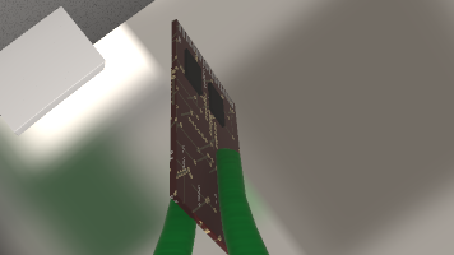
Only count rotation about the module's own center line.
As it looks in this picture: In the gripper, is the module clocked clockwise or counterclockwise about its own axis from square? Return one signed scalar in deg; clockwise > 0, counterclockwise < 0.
-25

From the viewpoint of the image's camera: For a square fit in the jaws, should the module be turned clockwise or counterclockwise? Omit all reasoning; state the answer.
clockwise

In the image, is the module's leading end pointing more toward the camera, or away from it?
away

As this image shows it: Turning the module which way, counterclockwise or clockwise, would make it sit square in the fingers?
clockwise

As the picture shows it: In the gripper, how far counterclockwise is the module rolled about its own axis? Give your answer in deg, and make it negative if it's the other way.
25
